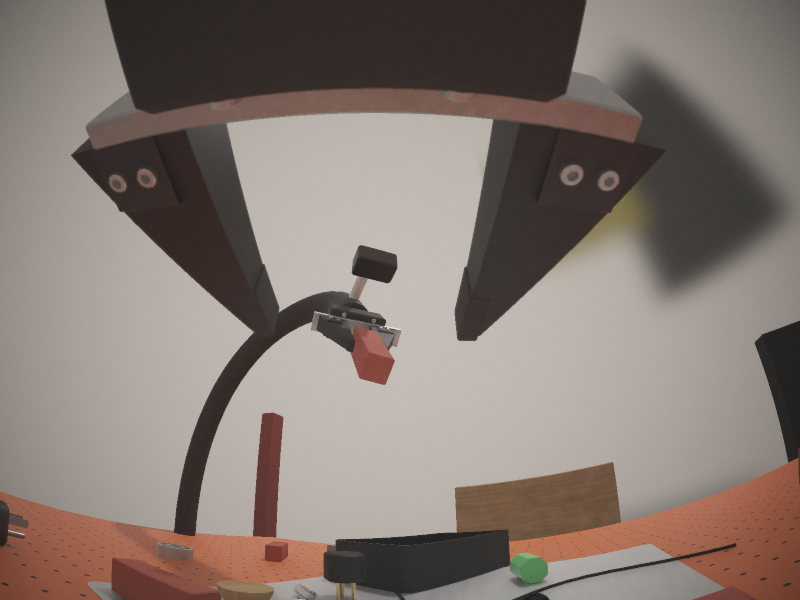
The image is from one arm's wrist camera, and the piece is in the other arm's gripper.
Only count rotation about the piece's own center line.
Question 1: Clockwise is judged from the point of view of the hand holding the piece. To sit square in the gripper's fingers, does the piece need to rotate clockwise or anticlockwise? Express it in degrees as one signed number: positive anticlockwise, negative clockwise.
-6
